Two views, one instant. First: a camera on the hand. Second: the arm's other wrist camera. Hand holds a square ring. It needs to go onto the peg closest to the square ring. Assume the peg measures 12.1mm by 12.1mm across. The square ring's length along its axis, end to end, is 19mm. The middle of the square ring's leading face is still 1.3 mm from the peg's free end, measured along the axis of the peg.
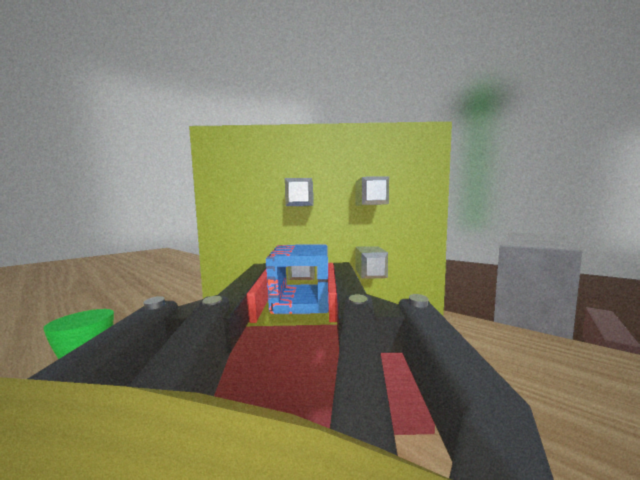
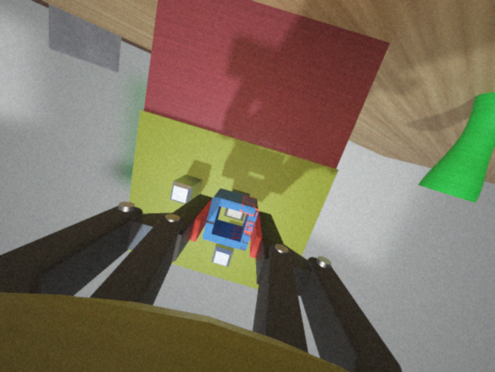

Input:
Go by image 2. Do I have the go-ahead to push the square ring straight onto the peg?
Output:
Not yet. Tilt the square ring's back end 4° farther from the camera, pivoting on its leading end. Then slide it straight on.
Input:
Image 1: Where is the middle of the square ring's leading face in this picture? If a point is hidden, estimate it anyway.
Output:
[302, 269]
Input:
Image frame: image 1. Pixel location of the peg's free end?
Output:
[300, 268]
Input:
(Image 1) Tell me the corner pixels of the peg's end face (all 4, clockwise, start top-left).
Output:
[291, 259], [309, 259], [309, 276], [291, 277]
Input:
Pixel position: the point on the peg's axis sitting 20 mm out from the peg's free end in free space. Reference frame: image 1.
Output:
[296, 280]
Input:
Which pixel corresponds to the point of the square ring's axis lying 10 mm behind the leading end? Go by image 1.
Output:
[300, 276]
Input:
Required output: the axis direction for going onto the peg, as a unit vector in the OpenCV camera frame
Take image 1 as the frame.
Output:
[-0.01, -0.12, 0.99]
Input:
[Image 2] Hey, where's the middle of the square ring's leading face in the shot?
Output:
[233, 211]
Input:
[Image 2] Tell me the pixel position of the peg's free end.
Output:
[235, 211]
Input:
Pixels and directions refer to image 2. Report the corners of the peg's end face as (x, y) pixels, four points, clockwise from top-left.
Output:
[230, 202], [243, 206], [240, 219], [227, 215]
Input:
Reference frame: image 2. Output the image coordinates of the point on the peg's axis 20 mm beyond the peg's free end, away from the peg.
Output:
[229, 226]
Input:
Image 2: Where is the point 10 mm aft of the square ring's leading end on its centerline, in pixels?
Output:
[231, 217]
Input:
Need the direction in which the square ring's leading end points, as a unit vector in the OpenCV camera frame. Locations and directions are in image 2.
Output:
[0.02, -0.20, 0.98]
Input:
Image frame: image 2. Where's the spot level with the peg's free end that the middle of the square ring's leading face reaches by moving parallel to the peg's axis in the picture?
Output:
[233, 210]
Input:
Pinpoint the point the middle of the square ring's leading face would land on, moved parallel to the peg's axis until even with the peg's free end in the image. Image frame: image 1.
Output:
[302, 268]
